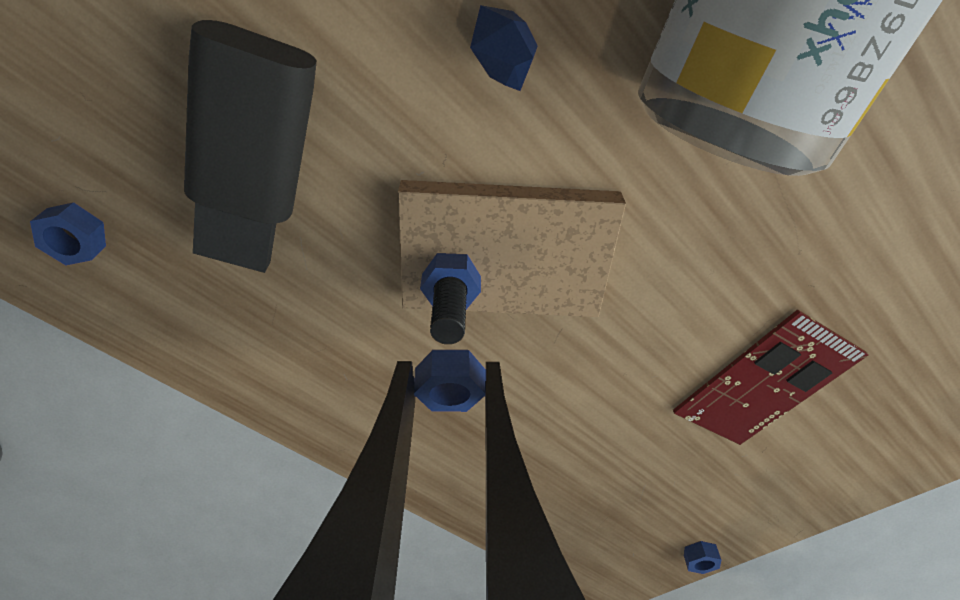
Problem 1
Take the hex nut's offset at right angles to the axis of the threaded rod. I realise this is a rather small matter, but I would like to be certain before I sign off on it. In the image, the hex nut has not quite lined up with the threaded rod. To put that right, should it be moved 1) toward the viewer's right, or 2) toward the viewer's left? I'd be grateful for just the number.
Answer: 2

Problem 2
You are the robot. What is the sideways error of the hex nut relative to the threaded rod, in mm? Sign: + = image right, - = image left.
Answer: +1.1 mm

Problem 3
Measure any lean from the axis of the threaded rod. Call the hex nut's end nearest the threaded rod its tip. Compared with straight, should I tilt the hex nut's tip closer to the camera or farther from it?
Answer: Farther from the camera.

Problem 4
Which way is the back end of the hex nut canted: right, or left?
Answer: It's canted right.

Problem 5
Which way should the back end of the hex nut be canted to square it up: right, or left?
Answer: It should be canted left.

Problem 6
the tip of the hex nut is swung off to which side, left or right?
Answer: left

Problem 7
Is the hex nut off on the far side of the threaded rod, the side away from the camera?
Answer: Yes

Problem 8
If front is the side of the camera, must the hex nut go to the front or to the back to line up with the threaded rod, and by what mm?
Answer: To the front, 2.3 mm.

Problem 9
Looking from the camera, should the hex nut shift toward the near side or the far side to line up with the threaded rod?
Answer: Near side
